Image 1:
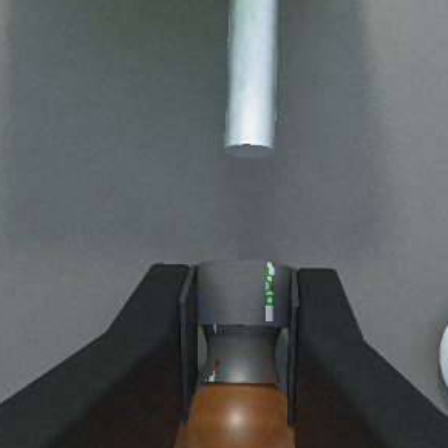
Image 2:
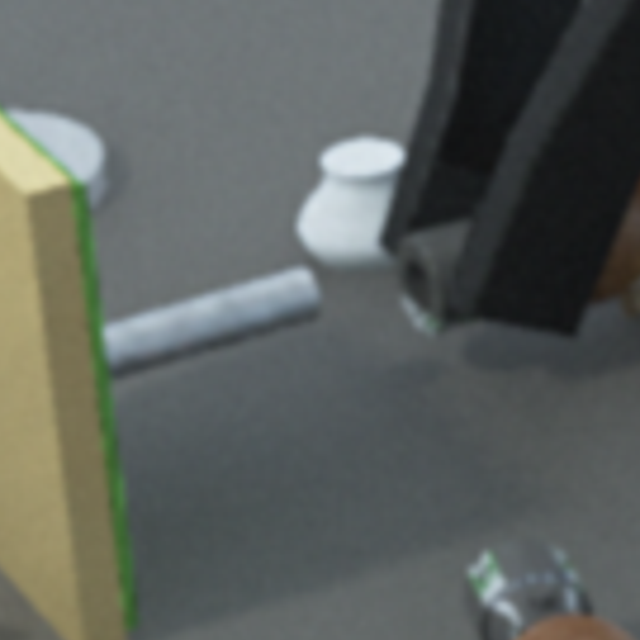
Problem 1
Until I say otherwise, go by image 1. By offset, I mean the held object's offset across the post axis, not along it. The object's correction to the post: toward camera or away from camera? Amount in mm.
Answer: Toward camera, 4.1 mm.
